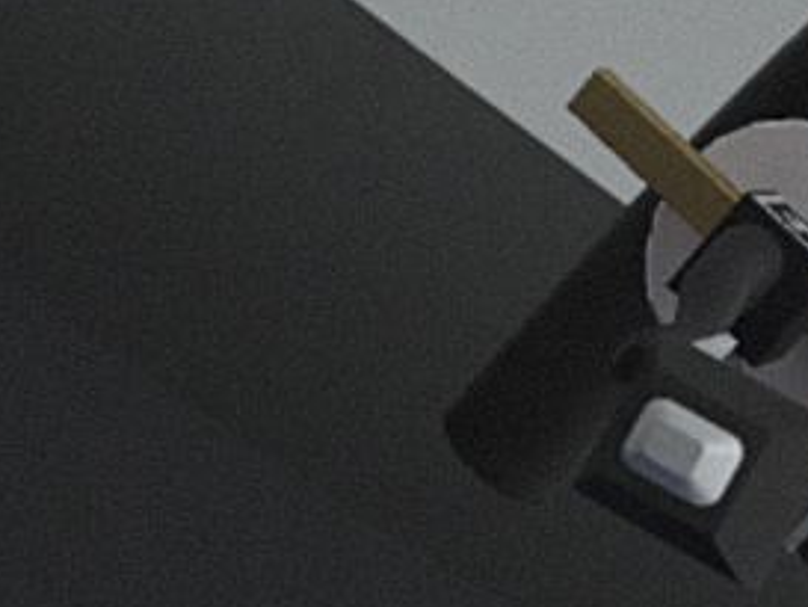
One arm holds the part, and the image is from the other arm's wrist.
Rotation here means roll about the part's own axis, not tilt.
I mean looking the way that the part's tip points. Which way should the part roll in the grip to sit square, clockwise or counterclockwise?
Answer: Counterclockwise
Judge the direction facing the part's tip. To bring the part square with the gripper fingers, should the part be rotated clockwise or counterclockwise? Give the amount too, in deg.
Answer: Clockwise, 15°
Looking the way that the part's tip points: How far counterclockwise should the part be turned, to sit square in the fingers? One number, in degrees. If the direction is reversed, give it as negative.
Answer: 15
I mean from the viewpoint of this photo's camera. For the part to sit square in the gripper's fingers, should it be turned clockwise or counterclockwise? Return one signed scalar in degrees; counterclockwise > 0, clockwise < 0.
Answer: -15
